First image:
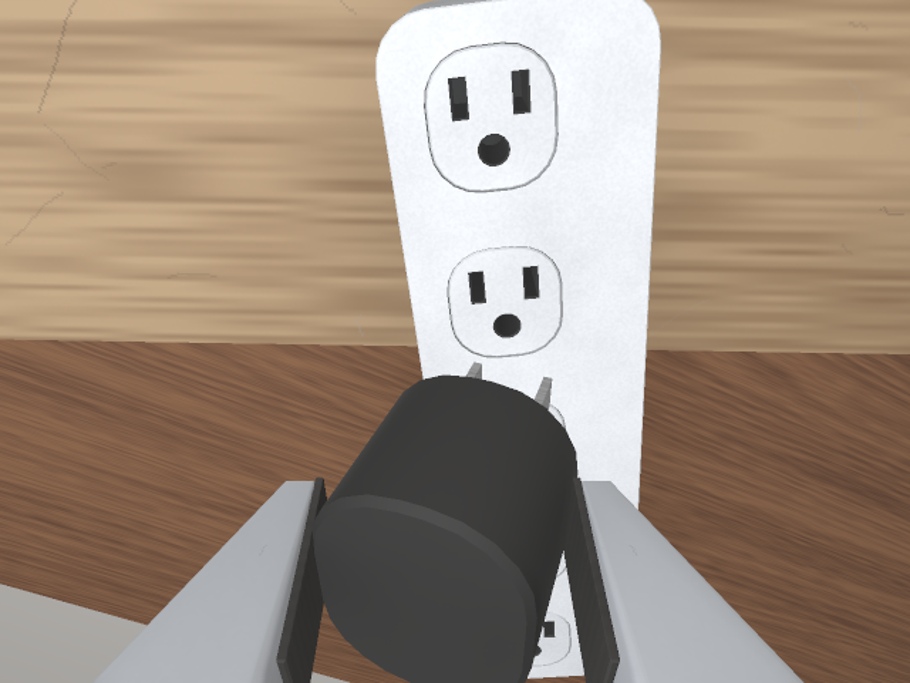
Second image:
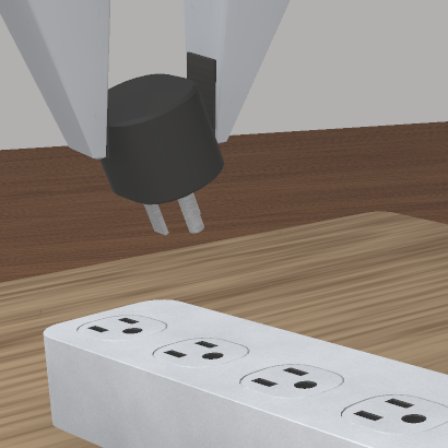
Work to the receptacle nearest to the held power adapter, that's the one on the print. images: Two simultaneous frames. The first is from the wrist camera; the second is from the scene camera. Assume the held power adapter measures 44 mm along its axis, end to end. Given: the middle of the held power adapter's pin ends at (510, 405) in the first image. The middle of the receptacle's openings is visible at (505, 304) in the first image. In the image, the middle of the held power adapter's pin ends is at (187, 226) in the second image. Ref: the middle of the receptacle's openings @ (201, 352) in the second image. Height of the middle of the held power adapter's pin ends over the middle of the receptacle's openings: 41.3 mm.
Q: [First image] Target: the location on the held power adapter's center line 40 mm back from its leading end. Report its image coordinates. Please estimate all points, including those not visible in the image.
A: (428, 585)

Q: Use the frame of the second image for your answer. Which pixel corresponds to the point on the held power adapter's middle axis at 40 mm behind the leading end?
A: (142, 109)

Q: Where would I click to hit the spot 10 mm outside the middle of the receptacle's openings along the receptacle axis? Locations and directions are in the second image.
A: (199, 322)

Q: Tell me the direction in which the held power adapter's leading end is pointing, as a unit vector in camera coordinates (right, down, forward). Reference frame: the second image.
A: [0.26, 0.81, 0.52]

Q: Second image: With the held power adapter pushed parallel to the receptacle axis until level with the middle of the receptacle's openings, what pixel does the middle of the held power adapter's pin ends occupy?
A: (195, 353)

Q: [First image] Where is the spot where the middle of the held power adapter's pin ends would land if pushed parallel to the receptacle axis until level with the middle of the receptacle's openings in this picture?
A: (498, 302)

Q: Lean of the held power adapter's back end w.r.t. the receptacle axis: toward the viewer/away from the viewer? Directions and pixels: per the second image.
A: toward

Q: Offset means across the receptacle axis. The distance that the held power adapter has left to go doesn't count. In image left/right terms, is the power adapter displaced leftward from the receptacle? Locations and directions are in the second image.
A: Yes

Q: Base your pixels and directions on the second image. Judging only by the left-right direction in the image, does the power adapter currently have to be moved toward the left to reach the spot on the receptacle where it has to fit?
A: No

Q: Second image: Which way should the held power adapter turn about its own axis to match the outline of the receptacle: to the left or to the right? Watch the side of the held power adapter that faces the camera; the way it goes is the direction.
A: right

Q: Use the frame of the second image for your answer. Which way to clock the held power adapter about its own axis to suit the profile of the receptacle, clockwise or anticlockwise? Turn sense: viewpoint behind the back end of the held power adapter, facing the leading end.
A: anticlockwise

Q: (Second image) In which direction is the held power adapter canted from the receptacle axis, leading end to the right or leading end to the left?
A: right

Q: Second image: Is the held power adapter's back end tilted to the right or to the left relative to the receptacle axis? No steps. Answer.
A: left

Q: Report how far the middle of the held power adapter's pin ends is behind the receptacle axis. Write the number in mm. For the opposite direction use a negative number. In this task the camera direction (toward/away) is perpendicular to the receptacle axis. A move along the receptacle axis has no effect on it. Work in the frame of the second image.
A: -0.5

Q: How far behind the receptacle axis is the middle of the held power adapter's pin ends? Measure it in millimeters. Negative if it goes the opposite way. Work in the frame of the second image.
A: -0.5
